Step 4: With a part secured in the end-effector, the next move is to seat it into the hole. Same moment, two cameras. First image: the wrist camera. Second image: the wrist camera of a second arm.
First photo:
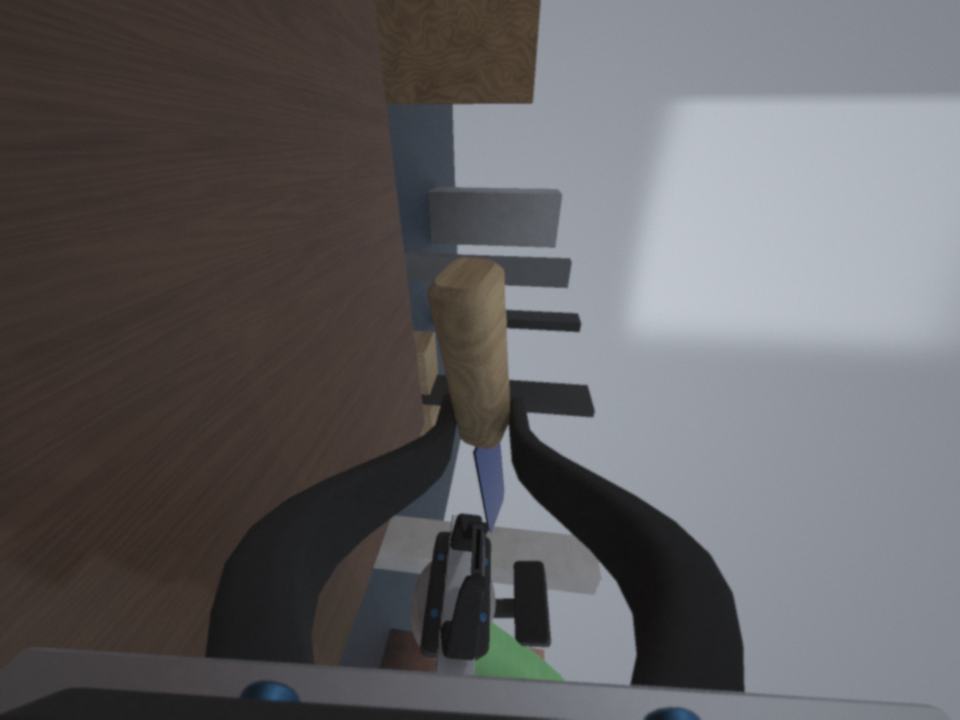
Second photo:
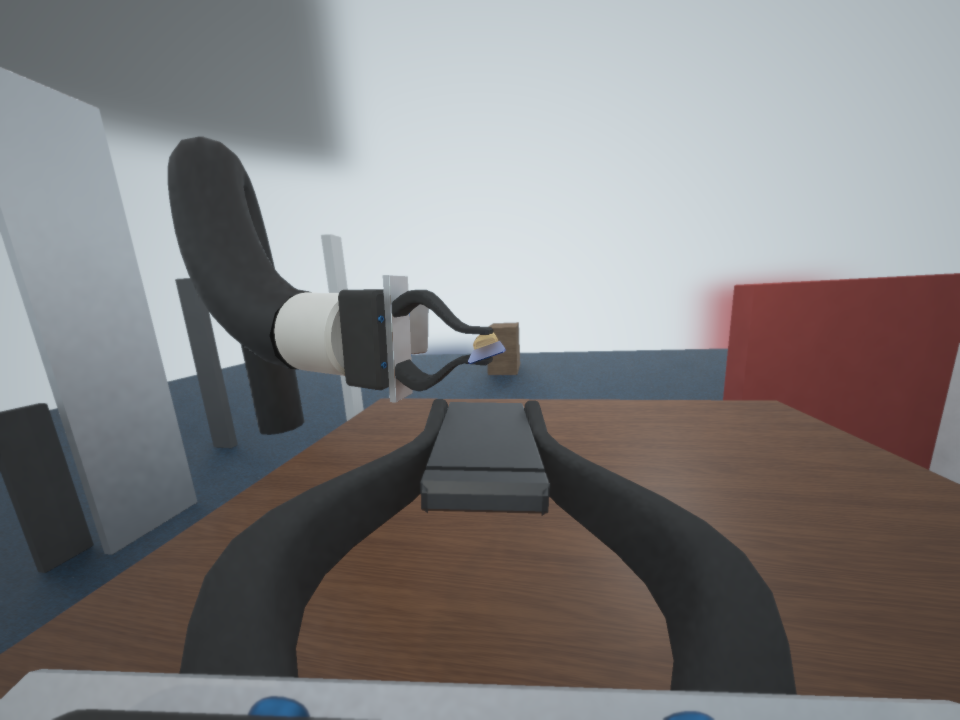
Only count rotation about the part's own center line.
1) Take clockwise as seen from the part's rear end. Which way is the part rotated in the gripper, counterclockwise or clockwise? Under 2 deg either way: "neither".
Clockwise
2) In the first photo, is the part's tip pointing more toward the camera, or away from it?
Away
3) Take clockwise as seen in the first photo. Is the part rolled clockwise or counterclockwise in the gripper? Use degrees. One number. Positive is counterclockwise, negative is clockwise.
-20
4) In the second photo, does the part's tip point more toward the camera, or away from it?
Toward
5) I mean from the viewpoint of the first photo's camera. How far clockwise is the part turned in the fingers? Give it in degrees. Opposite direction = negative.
20
